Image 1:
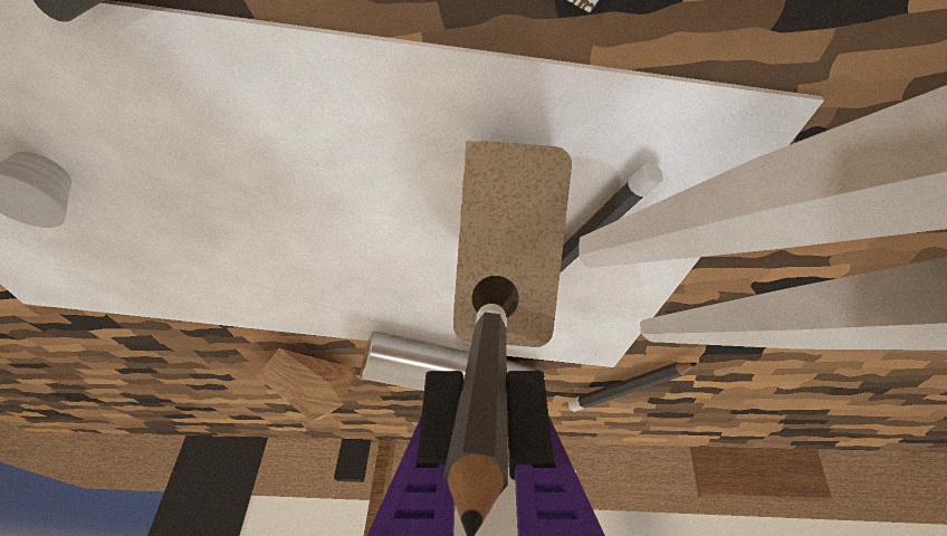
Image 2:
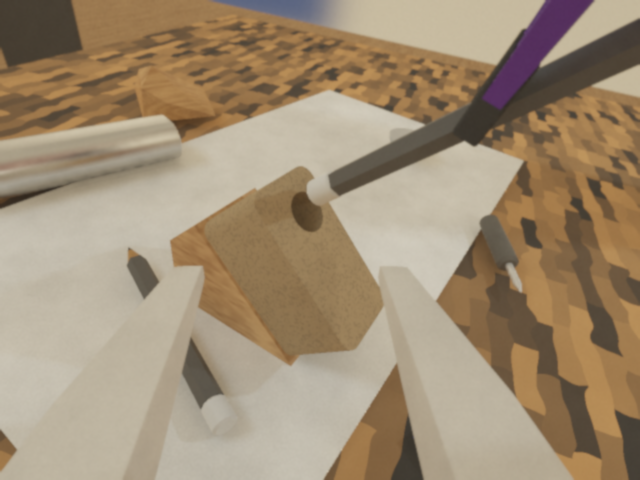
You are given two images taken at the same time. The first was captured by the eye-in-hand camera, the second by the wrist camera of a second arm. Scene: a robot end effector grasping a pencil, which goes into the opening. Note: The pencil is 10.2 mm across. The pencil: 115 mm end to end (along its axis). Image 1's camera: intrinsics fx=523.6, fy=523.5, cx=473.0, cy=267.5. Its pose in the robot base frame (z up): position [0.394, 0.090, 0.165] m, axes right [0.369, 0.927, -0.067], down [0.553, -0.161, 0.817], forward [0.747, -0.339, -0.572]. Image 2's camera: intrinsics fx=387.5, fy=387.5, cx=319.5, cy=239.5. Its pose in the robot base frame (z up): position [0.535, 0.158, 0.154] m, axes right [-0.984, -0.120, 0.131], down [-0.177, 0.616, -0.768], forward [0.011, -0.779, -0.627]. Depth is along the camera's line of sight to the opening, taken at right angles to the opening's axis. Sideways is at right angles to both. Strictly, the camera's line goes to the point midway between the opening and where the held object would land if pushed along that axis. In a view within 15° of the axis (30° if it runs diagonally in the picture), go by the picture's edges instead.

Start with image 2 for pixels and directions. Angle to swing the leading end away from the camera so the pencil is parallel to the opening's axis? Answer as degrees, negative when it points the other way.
2.6
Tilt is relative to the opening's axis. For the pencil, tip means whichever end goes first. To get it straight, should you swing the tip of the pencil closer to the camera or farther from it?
farther
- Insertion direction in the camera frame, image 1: [0.02, -0.18, 0.98]
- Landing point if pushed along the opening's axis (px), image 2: (302, 199)
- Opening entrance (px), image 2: (307, 211)
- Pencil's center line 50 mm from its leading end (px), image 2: (432, 138)
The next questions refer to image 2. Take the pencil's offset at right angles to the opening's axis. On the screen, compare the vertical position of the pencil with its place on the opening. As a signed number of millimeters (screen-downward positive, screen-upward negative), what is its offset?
-5 mm
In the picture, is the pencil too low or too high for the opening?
It's too high in the picture.
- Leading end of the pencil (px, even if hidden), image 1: (491, 317)
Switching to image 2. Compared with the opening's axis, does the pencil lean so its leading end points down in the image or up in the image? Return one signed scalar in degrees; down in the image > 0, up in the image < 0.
-1.0
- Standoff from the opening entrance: 0.7 cm
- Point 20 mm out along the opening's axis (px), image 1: (496, 313)
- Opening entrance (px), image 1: (495, 298)
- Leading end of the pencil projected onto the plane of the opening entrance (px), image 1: (491, 311)
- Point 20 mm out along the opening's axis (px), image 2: (344, 194)
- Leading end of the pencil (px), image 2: (314, 193)
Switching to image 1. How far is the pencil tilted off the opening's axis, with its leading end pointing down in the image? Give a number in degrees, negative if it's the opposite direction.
1.6
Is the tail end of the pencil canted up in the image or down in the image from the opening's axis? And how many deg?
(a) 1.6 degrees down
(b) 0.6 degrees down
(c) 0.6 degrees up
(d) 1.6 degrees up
d
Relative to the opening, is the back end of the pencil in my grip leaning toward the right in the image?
No
